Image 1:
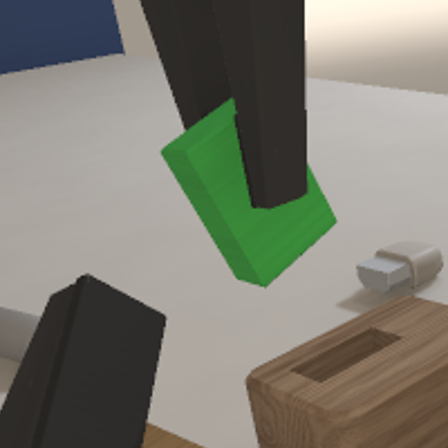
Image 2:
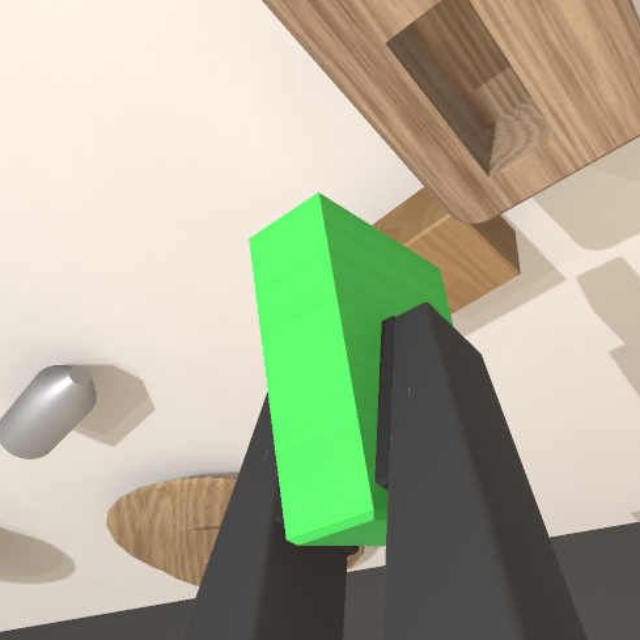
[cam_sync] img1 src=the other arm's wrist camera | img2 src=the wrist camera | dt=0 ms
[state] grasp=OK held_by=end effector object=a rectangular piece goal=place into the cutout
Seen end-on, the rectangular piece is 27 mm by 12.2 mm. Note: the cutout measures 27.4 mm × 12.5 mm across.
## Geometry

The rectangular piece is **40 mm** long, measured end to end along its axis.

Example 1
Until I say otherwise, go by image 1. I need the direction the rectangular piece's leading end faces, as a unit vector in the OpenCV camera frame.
[0.36, 0.79, 0.49]
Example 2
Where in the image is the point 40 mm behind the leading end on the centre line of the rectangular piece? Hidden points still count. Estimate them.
[215, 120]
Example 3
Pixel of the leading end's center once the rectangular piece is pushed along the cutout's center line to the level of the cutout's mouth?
[303, 332]
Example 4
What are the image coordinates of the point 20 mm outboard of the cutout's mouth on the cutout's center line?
[334, 278]
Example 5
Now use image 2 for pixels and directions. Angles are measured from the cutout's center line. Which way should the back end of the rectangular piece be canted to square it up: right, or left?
It should be canted left.
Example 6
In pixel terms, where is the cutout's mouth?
[476, 92]
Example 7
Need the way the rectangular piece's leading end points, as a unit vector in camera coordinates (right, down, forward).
[-0.19, -0.92, 0.35]
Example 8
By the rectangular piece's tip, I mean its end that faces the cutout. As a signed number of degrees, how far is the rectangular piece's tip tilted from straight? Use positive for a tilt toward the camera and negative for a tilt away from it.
+16°
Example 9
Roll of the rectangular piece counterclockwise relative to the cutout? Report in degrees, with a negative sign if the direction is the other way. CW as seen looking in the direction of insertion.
0
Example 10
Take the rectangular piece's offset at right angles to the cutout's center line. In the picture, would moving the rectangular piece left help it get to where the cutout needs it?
No
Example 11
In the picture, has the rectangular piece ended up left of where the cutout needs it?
Yes
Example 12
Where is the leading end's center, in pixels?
[351, 250]
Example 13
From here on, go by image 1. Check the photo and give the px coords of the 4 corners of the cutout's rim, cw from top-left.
[288, 370], [370, 327], [404, 337], [321, 383]
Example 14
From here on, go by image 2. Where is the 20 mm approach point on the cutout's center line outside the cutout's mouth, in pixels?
[484, 175]
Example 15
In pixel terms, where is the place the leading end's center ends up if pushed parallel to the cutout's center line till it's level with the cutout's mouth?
[359, 154]
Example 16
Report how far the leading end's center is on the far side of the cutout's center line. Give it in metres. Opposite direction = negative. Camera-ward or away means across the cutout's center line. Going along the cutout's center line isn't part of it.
0.0104
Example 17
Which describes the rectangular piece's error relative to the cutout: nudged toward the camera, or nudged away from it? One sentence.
It's nudged away from the camera.
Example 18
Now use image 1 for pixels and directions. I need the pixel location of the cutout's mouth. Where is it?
[347, 353]
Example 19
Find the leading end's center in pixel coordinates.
[288, 252]
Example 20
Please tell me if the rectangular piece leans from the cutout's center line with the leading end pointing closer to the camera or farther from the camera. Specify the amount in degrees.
farther, 11 deg
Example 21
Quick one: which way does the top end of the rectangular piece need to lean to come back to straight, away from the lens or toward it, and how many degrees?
Away from the lens, 11°
